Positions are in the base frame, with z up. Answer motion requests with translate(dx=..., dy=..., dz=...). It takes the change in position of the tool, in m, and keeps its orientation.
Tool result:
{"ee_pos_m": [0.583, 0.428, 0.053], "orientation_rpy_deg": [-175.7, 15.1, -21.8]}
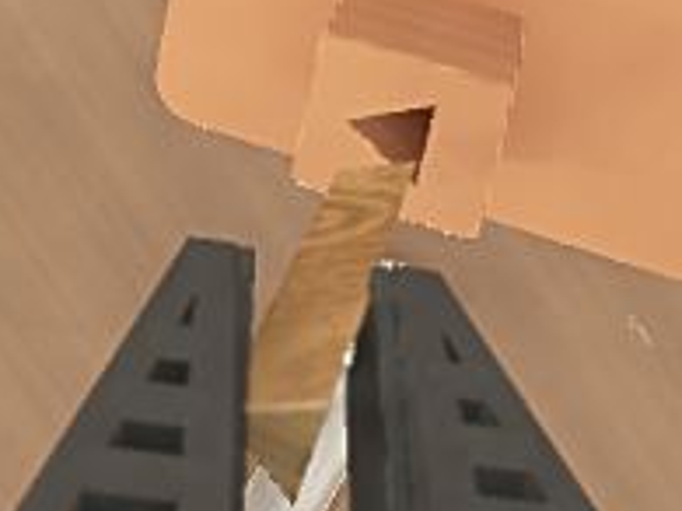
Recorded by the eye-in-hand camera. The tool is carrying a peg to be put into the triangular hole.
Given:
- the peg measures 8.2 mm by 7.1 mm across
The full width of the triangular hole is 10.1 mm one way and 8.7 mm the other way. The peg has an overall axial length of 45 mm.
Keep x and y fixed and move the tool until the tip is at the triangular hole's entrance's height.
translate(dx=0.000, dy=0.000, dz=-0.007)
